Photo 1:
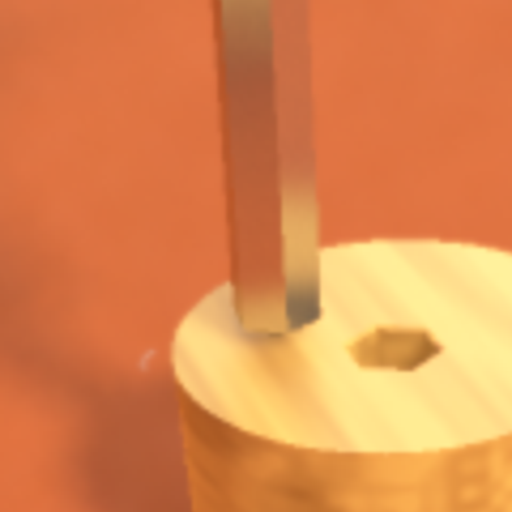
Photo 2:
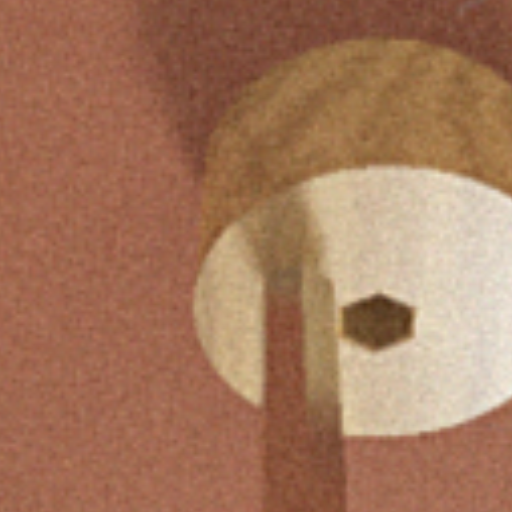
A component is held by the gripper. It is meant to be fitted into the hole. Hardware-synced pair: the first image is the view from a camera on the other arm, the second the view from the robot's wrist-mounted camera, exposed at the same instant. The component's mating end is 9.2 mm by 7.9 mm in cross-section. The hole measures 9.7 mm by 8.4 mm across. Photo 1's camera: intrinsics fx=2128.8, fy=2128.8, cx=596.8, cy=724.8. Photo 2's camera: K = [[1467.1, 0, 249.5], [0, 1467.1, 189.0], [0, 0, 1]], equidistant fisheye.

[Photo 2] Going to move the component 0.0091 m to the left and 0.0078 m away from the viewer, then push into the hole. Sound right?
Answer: No. That move goes the wrong way. Twist the component 6° anticlockwise, as seen from its tail end. Shift the component 0.0091 m to the right and 0.0078 m away from the viewer. Then push it straight in.
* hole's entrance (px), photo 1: [393, 347]
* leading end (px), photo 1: [277, 317]
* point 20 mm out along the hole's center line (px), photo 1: [382, 157]
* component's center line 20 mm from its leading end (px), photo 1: [266, 127]
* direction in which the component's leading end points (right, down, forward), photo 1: [-0.05, 0.77, 0.63]
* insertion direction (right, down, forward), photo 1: [-0.01, 0.78, 0.62]
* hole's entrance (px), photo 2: [376, 323]
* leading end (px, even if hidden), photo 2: [296, 288]
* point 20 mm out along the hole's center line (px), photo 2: [382, 456]
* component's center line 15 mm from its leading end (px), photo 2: [299, 390]
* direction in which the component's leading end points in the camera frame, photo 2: [0.00, -0.67, 0.75]
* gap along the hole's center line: 0.0019 m
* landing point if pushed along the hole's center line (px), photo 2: [296, 277]
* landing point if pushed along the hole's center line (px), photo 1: [279, 334]
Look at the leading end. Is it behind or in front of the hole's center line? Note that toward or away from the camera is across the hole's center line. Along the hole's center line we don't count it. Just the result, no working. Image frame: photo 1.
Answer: behind
